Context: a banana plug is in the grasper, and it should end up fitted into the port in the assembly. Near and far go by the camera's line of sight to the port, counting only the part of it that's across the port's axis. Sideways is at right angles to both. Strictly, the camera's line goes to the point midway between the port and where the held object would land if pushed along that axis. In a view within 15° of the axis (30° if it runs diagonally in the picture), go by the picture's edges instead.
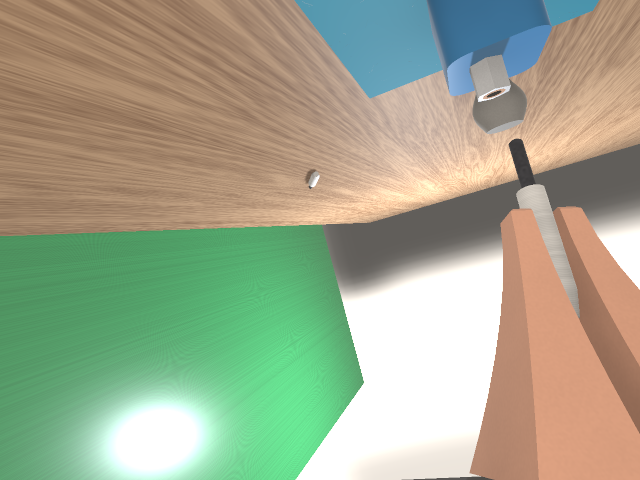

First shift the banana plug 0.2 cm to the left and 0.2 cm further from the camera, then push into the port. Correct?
No. That move goes the wrong way. Swing the banana plug's back end 26 deg further from the camera, pivoting on its tip. Move the banana plug 0.2 cm to the left and 0.2 cm nearer to the camera. Then guide it straight in.
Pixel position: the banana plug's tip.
[515, 141]
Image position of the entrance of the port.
[494, 93]
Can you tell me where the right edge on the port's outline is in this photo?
[501, 90]
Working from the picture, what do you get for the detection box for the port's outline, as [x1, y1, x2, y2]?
[486, 90, 501, 97]
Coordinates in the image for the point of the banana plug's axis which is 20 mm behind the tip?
[532, 197]
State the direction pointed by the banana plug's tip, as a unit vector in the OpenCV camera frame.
[-0.04, -0.90, 0.43]
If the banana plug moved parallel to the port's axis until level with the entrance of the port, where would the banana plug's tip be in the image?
[500, 93]
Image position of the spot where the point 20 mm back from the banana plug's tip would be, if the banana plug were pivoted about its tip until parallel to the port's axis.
[533, 204]
